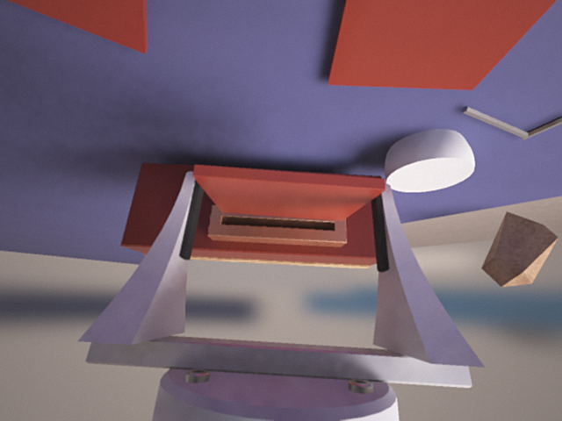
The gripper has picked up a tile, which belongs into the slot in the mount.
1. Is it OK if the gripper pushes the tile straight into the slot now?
No. Swing the tile's rear end 4.6° further from the camera, pivoting on its leading end. Move the tile 1.7 mm to the left and 2.4 mm nearer to the camera. Then guide it straight in.
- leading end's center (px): (282, 213)
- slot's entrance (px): (278, 223)
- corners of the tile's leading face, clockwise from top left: (223, 205), (342, 213), (342, 221), (222, 212)
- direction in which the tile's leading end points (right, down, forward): [-0.04, 0.24, 0.97]
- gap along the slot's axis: 9.8 mm
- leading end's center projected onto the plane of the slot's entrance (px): (282, 219)
